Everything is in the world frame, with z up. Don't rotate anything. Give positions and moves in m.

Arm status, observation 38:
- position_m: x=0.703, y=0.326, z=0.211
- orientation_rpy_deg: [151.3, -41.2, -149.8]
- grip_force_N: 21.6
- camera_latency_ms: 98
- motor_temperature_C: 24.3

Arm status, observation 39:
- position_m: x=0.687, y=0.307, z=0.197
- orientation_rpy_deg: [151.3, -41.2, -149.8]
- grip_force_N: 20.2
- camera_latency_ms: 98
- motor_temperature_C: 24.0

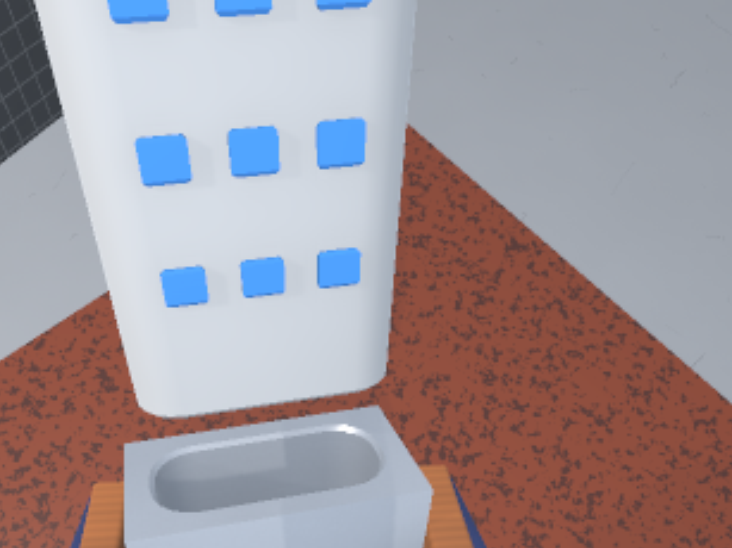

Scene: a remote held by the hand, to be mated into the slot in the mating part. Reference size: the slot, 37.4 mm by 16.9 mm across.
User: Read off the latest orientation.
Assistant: [151.3, -41.2, -149.8]

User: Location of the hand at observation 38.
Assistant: x=0.703, y=0.326, z=0.211
